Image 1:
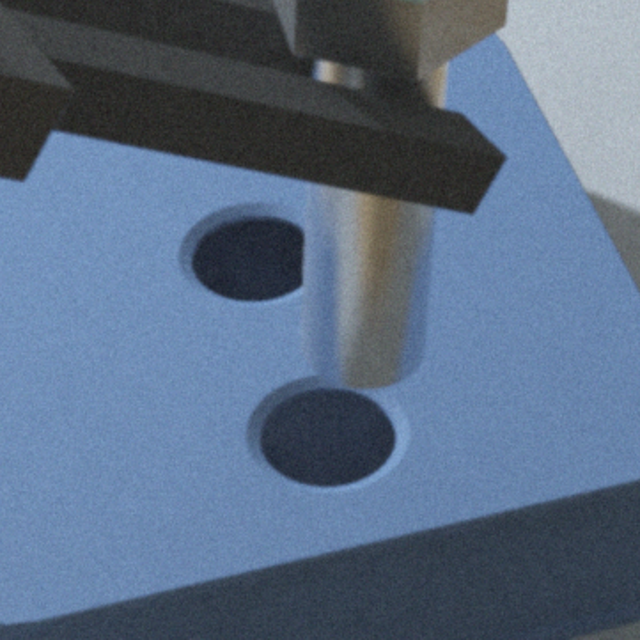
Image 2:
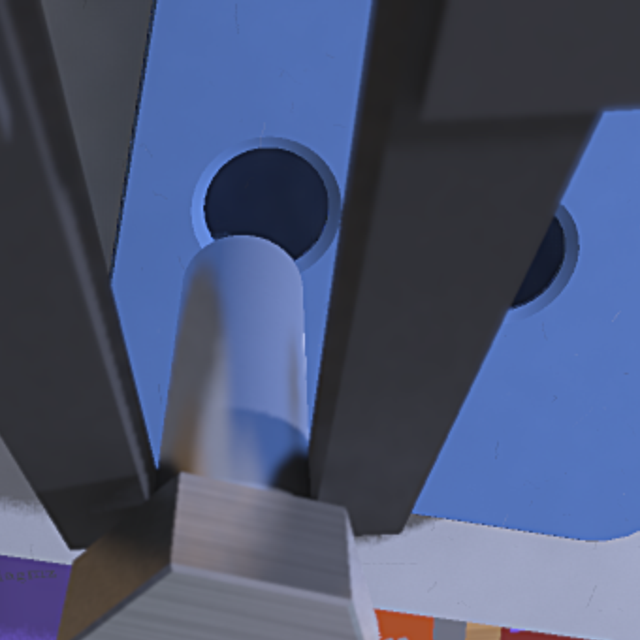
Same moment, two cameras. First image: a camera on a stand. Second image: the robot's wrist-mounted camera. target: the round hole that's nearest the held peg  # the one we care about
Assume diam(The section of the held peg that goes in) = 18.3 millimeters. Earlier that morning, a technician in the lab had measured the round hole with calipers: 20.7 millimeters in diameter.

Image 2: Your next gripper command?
Swing the held peg's rear end 4 degrees right and 2 degrees to the near side, pivoting on its leading end. Move the held peg 5.0 mm right and 3.4 mm to the near side. Then guide it straight in.
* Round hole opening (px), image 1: (327, 432)
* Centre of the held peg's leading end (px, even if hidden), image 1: (362, 353)
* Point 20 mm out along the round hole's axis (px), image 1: (322, 336)
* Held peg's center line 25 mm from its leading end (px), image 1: (369, 229)
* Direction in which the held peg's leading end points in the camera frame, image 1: [0.00, 0.77, 0.64]
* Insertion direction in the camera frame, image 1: [0.07, 0.79, 0.61]
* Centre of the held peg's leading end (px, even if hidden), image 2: (242, 284)
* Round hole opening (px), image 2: (266, 212)
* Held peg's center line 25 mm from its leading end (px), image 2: (238, 374)
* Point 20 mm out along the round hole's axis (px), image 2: (273, 264)
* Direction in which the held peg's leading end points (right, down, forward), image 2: [0.03, -0.65, 0.76]
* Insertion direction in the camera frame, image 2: [-0.03, -0.61, 0.79]
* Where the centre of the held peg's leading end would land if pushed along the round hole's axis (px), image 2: (238, 236)
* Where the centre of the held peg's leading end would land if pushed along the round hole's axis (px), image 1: (366, 442)
